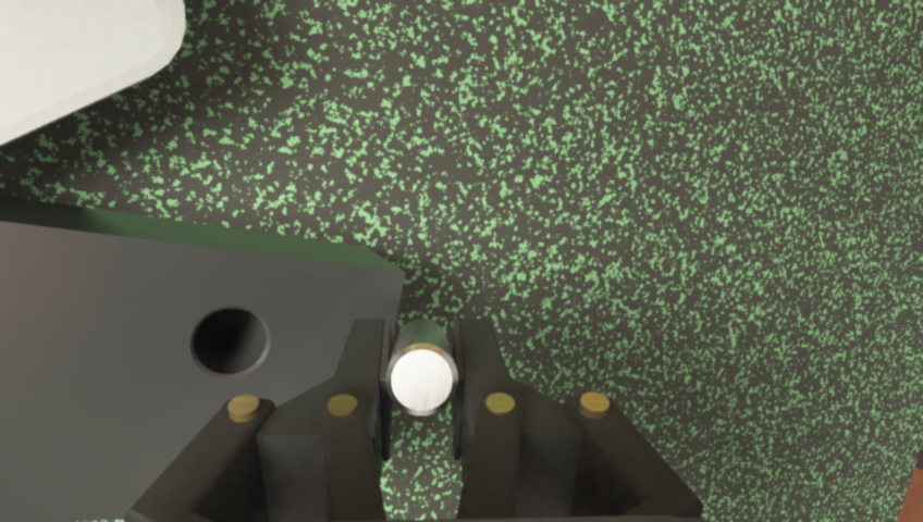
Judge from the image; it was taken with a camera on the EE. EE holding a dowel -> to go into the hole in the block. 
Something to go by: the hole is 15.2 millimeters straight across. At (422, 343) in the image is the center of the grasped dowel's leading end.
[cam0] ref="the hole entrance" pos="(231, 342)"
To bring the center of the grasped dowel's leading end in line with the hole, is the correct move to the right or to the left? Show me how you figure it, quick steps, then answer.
Tip at (422, 343), hole at (231, 342)
Gap along the axis ≈ 3.5 mm
Pushed straight in, it lands at (416, 338)
Its miss has a component of 185.5 px to the right
Scale that way ≈ 4.29 px/mm
Offset = 185.5 / 4.29 = 43.2 mm
So: left
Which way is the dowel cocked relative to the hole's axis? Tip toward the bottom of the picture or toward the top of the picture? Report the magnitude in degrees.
down, 14°
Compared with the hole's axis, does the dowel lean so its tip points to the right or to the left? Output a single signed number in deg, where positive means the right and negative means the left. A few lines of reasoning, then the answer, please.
Tip at (422, 343)
50 mm back along its center line: (421, 377)
If it were straight, that would be at (530, 432)
The difference has a component of 97.6 px to the left
At about 5.29 px/mm, that's 97.6 / 5.29 = 18.4 mm
Its tail end leans asin(18.4 / 50) = 22° that way, so its tip points to the right
So: 22
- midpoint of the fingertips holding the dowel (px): (422, 358)
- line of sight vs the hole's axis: 20°
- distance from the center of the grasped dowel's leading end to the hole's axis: 43.6 mm
